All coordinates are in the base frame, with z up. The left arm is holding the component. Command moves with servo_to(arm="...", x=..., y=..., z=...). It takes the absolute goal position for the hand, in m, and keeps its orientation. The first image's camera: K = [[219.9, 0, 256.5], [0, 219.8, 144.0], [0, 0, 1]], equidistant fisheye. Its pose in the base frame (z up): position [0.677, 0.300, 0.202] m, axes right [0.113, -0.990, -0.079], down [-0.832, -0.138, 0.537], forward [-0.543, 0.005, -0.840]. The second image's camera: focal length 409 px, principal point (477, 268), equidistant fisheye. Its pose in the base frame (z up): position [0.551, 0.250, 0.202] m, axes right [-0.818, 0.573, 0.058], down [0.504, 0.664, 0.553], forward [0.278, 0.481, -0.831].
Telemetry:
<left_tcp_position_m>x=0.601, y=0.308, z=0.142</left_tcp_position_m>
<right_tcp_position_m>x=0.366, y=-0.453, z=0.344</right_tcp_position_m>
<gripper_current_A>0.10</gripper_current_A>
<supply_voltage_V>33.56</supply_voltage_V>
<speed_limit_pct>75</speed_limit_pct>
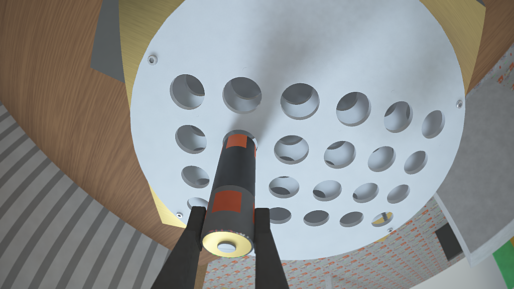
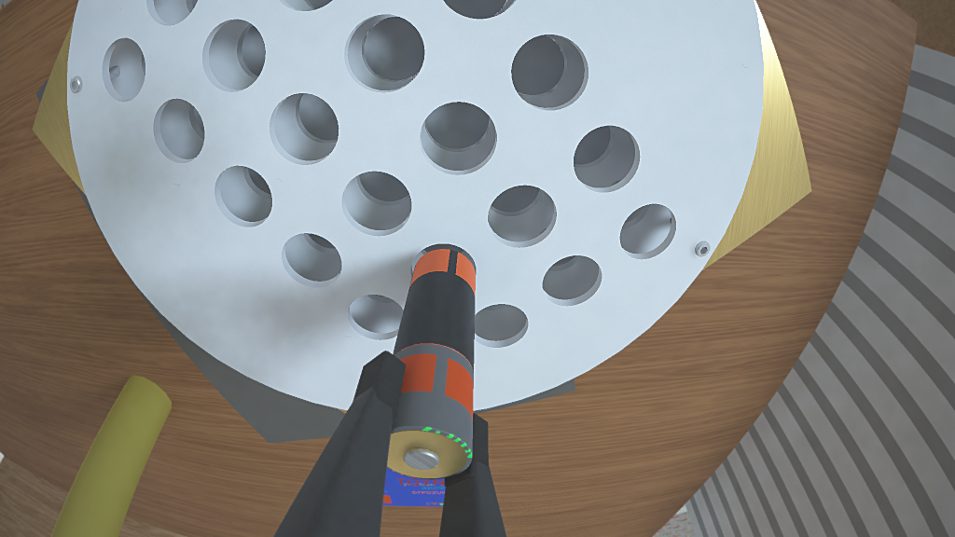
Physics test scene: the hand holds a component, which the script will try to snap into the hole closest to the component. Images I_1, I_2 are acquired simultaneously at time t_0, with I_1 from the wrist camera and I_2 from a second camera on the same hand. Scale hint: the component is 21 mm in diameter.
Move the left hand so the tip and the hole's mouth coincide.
servo_to(arm="left", x=0.602, y=0.308, z=0.139)
